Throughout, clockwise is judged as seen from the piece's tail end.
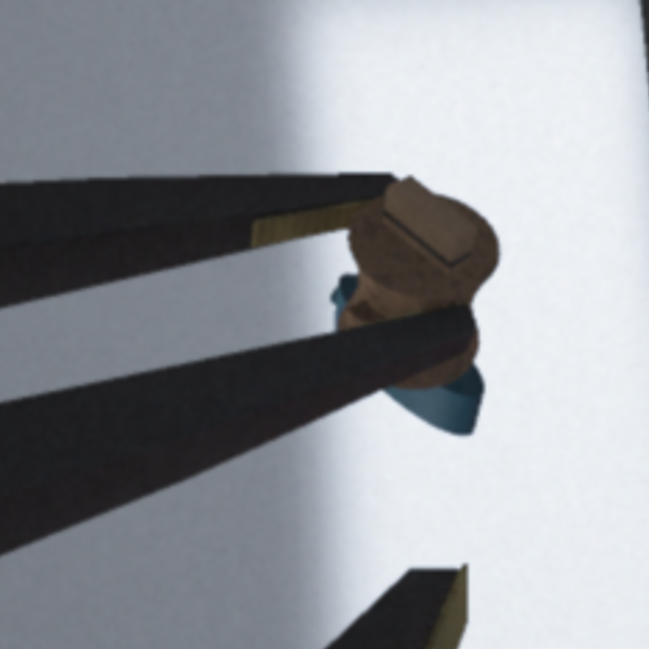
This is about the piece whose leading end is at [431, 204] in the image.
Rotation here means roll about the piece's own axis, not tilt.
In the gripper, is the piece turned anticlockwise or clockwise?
clockwise
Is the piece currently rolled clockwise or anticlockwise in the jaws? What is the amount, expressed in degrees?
19° clockwise
